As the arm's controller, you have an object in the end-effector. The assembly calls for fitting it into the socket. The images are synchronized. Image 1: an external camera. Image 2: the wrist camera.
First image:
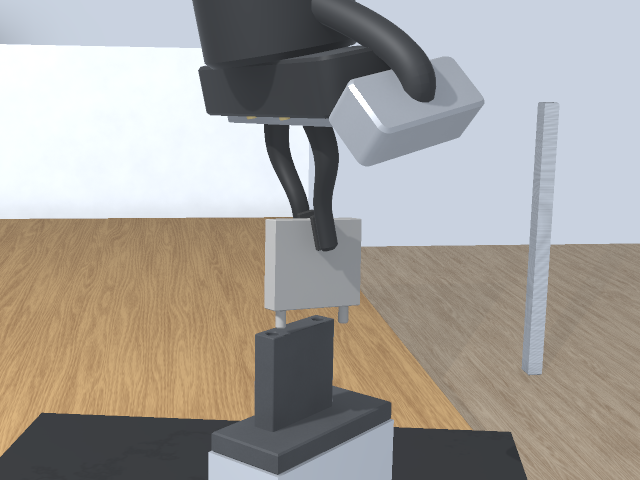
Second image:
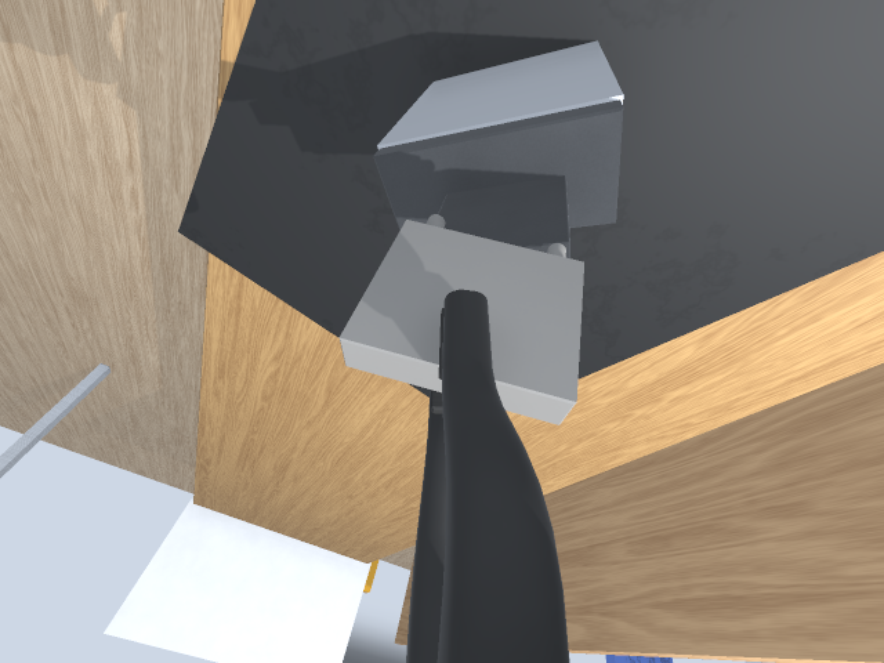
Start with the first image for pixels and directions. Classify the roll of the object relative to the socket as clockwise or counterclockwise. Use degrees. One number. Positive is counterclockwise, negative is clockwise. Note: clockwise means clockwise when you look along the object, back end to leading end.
-20.4
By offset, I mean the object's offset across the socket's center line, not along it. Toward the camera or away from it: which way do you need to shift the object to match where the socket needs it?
Away
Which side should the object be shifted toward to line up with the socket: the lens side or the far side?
the far side
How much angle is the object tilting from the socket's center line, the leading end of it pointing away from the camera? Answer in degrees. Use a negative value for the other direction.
-6.4
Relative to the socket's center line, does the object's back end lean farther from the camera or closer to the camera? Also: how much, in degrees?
farther, 6.4°
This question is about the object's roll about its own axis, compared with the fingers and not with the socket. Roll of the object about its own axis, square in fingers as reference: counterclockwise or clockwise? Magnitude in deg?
counterclockwise, 2.9°
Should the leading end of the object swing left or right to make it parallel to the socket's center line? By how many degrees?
right, 0.1°
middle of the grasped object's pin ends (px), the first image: (312,325)
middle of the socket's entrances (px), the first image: (295,326)
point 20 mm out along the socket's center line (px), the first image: (296,285)
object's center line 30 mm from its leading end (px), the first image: (313,261)
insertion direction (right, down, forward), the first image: [-0.02, 0.98, 0.19]
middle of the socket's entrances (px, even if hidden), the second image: (492,267)
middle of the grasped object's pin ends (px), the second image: (496,234)
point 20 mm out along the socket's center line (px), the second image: (484,309)
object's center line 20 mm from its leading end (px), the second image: (482,282)
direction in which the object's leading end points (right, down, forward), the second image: [0.25, -0.75, 0.61]
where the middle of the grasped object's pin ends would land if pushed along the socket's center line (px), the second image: (497,228)
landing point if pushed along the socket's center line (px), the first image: (312,332)
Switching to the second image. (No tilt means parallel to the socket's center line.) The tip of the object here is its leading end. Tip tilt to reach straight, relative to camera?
5.3° away from the camera.
